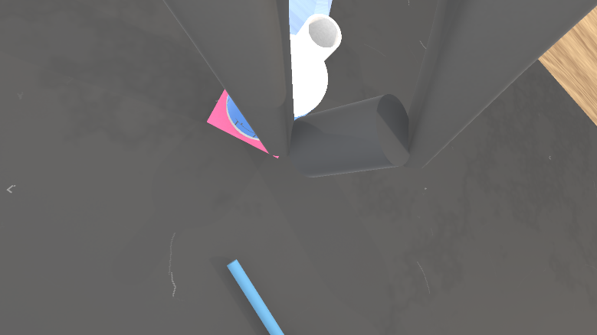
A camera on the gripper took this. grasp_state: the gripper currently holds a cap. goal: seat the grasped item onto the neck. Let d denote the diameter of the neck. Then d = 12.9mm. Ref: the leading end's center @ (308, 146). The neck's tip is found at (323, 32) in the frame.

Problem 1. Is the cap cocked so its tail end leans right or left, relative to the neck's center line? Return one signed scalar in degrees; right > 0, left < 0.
27
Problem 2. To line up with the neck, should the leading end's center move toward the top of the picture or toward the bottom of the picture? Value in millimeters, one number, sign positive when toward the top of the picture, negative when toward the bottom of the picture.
40
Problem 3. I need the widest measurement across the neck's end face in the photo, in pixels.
41
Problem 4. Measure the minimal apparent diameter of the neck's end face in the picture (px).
33
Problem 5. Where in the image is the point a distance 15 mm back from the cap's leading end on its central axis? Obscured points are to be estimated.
(352, 138)
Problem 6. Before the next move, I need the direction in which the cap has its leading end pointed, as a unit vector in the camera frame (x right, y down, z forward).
[-0.80, 0.12, 0.59]
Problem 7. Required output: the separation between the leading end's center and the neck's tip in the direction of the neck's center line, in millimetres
8
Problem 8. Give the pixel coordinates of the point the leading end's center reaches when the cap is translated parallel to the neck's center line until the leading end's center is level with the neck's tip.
(298, 152)
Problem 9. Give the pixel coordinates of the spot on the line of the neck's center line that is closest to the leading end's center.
(334, 19)
